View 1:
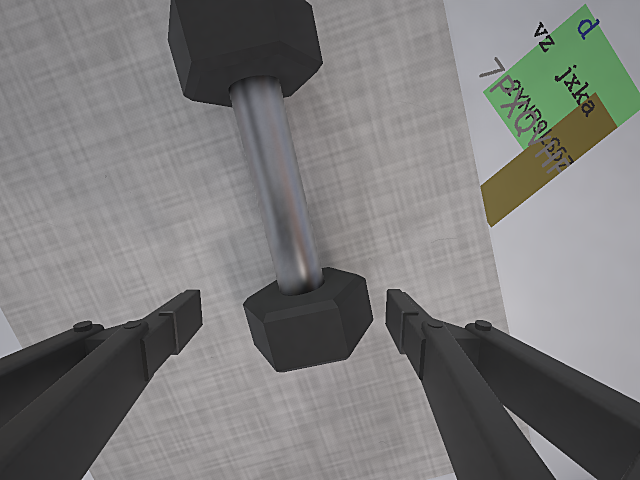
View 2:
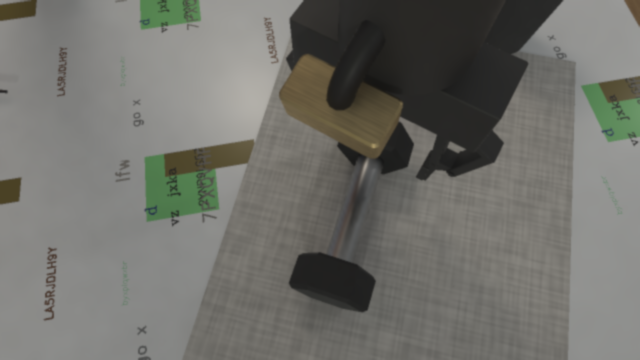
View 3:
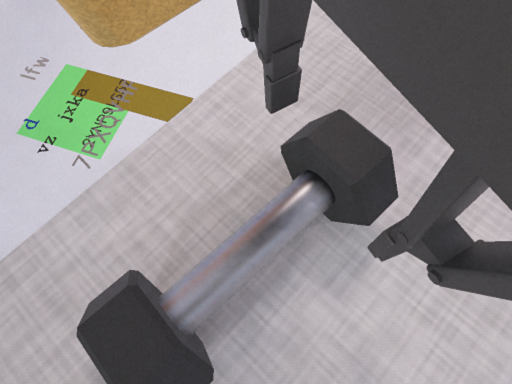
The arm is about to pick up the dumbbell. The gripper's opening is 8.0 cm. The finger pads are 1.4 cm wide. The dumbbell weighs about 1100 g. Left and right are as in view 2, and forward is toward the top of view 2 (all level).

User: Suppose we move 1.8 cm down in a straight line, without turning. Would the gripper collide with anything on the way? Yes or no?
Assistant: No
